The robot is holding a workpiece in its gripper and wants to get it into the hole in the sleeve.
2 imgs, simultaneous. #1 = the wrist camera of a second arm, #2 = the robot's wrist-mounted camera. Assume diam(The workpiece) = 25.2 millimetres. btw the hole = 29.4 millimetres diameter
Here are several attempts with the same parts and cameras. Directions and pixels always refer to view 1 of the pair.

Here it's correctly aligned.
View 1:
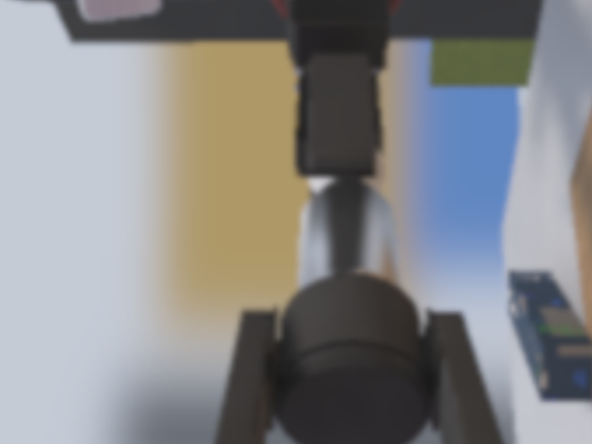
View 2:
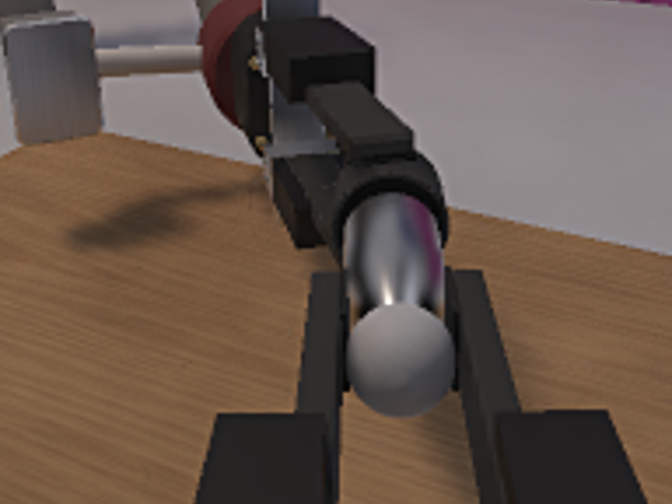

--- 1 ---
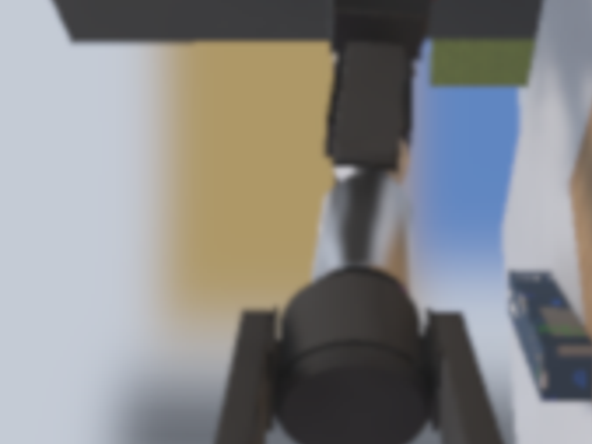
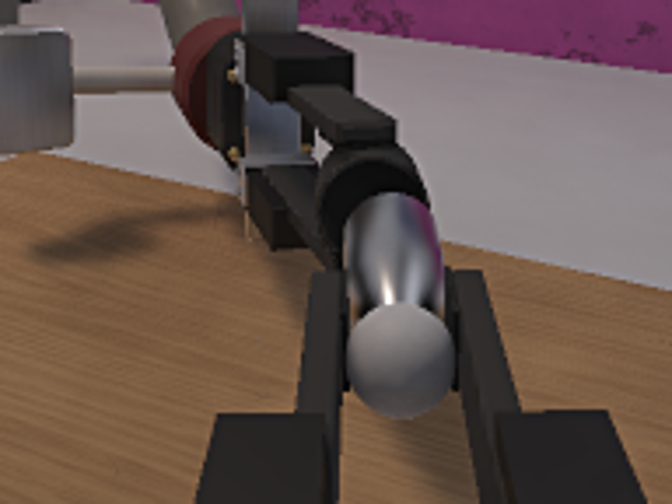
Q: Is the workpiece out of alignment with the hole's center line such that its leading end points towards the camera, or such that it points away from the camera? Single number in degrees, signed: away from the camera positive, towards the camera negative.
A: 3
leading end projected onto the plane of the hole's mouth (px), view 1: (361, 338)

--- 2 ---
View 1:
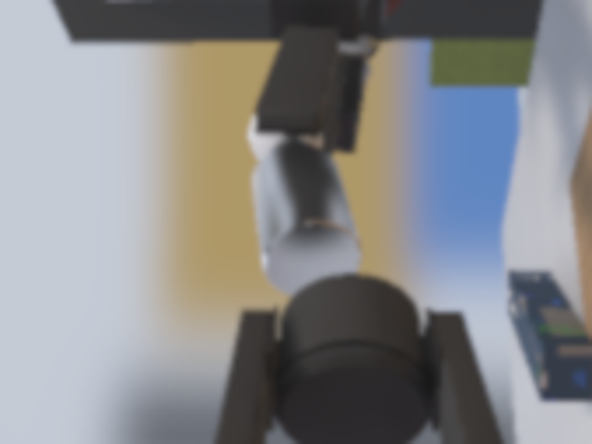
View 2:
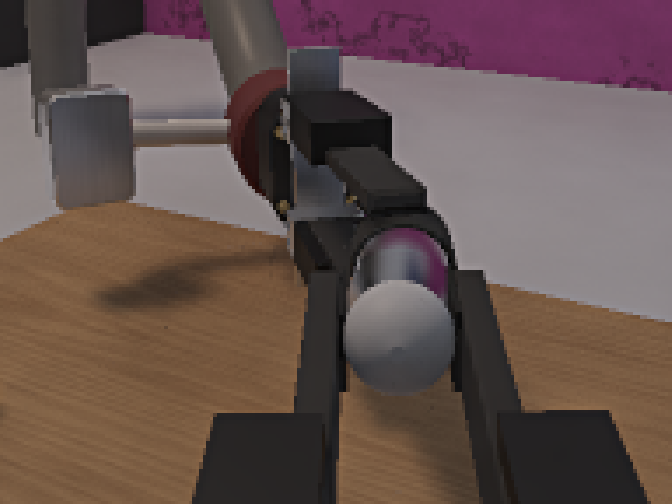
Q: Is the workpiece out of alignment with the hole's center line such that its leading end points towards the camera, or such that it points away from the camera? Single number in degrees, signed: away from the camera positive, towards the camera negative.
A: 2
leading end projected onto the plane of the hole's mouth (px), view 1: (311, 323)

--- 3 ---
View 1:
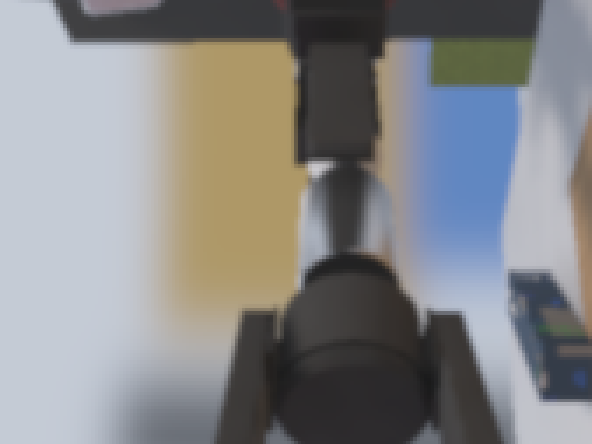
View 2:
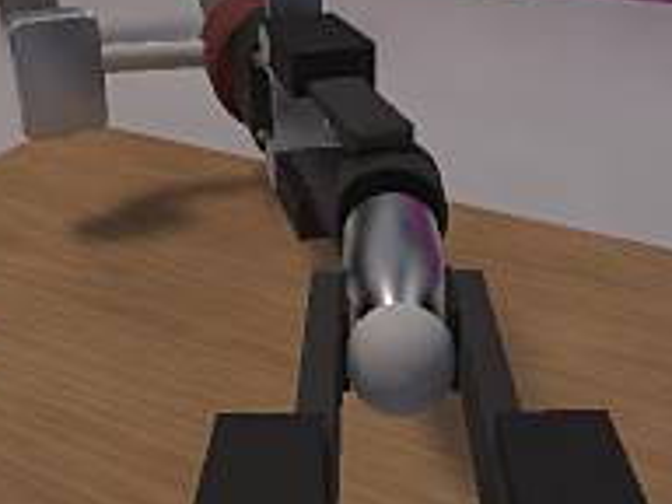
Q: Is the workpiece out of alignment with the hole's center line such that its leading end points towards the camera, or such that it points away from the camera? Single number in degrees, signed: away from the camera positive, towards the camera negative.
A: 0
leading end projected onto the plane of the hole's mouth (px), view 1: (350, 324)
